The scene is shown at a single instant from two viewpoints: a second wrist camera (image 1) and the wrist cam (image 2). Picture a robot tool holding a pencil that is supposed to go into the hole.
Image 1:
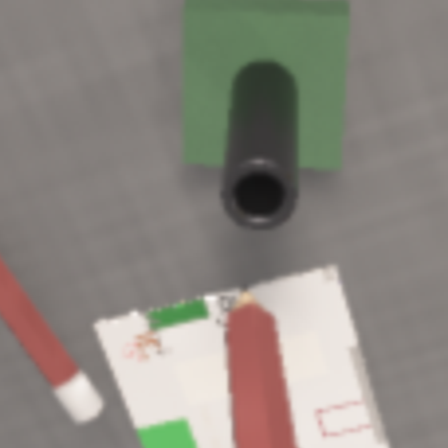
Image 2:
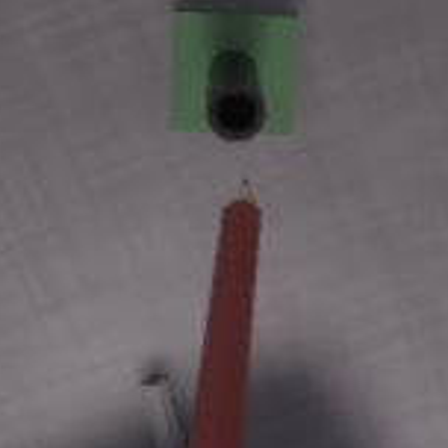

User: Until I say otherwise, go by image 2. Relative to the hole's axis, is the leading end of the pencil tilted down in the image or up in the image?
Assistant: up

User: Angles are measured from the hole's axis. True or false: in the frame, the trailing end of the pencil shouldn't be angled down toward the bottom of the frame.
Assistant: True

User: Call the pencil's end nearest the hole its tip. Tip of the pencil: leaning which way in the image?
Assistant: Right

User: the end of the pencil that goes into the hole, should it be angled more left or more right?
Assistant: left

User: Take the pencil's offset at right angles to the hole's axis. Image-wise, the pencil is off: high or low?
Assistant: Low

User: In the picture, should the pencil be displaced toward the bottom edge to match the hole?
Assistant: No
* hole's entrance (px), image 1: (259, 197)
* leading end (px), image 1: (245, 291)
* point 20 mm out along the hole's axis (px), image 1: (256, 251)
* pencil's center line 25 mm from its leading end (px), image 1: (253, 352)
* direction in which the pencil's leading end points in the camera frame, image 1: [-0.07, -0.42, 0.90]
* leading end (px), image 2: (245, 180)
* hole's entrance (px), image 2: (236, 113)
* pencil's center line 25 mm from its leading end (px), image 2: (238, 244)
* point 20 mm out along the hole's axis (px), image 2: (237, 135)
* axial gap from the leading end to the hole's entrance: 40 mm
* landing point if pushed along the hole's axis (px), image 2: (241, 131)
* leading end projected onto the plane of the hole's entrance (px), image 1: (252, 175)

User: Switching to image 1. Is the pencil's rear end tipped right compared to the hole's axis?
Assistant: yes

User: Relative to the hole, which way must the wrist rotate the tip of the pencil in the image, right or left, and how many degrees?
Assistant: Right, 3 degrees
